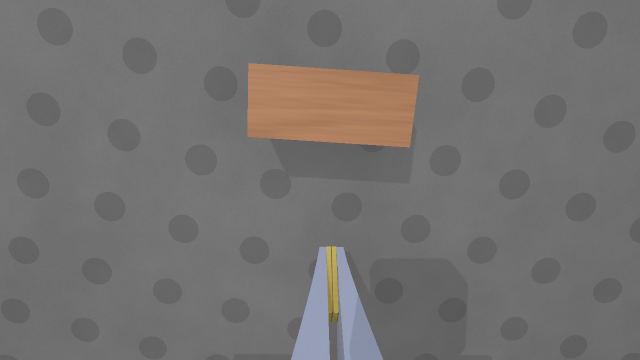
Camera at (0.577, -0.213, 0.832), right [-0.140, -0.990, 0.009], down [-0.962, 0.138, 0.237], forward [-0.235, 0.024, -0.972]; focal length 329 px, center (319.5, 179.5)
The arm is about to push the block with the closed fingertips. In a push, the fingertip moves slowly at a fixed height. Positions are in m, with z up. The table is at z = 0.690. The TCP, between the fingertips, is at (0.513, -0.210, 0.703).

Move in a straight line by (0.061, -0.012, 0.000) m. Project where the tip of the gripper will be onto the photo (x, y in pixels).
(341, 102)

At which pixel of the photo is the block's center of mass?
(329, 105)

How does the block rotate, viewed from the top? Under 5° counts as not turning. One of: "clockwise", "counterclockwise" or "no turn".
counterclockwise

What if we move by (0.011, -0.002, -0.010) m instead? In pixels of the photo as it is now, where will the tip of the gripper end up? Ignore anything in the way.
(331, 218)
